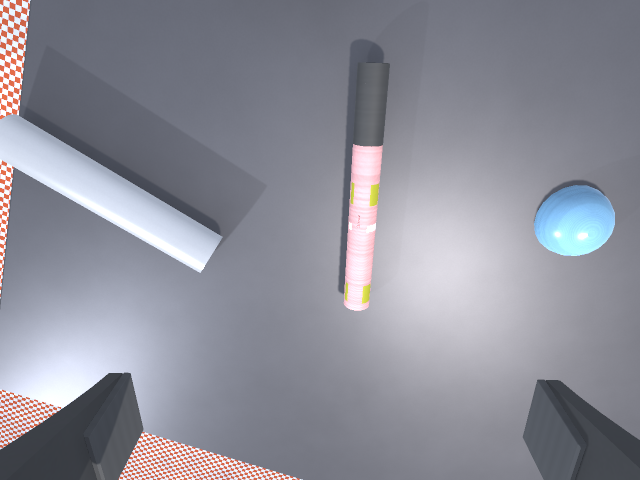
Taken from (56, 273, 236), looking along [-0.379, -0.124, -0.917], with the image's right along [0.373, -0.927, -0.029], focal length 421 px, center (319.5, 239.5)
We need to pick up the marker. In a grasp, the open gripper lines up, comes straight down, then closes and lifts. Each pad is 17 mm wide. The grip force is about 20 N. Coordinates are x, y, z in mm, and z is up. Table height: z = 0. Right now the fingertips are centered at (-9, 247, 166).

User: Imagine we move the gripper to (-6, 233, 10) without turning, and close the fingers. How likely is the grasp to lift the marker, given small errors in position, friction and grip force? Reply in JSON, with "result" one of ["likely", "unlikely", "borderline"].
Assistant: {"result": "borderline"}

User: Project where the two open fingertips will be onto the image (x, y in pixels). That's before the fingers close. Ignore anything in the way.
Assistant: (280, 199) and (434, 199)
